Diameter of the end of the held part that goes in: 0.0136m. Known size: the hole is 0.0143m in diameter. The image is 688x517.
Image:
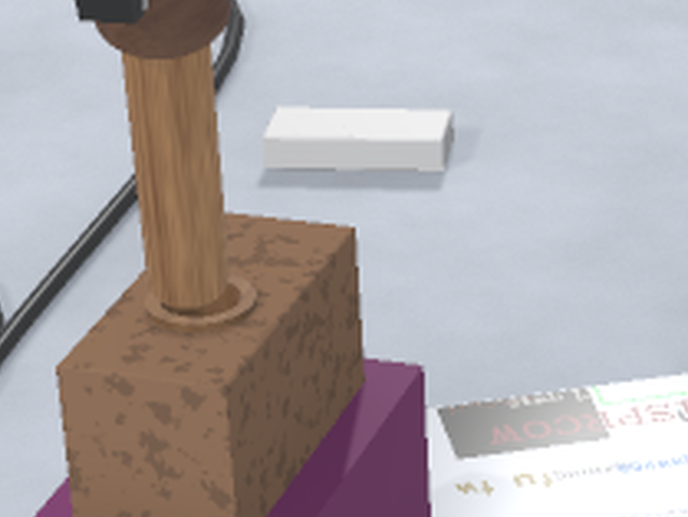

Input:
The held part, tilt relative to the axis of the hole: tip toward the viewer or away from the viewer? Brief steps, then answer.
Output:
If it were straight, the held part would be seen about 63° from end-on
It's seen about 40° from end-on
Its upper end leans 63 - 40 = 23° toward the viewer, so its tip points away from the viewer
Answer: away

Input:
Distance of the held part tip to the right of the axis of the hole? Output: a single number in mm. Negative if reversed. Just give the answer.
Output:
-1.8

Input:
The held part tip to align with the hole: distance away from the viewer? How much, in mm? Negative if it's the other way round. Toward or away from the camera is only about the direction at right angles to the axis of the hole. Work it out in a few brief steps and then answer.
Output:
Tip at (189, 283), hole at (200, 298)
Gap along the axis ≈ 15.2 mm
Pushed straight in, it lands at (196, 364)
Its miss has a component of 65.3 px toward the viewer
Scale that way ≈ 2.73 px/mm
Offset = 65.3 / 2.73 = 23.9 mm
Answer: 23.9

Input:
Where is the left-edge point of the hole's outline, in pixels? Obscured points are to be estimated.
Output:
(159, 301)

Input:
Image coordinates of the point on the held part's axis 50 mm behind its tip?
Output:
(168, 74)

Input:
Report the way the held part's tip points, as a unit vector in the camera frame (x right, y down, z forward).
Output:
[0.02, 0.62, 0.78]

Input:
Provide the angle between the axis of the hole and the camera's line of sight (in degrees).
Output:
63°

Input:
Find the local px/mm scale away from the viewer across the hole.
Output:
2.6

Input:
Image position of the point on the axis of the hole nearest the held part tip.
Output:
(194, 219)
